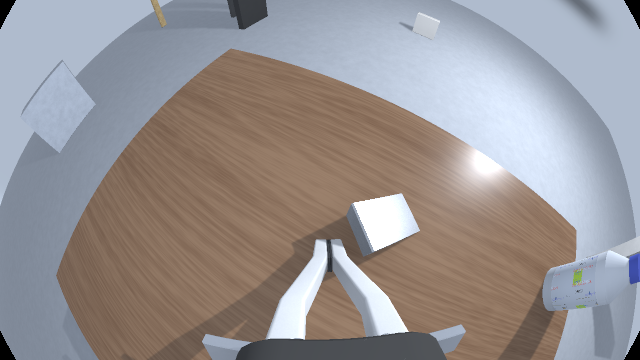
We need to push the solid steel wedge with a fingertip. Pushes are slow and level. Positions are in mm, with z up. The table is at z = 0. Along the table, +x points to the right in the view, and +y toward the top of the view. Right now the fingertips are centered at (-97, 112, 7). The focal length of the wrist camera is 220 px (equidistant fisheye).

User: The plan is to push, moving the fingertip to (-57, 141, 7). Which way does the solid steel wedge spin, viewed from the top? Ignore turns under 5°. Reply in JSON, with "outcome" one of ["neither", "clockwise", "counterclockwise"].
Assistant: {"outcome": "clockwise"}
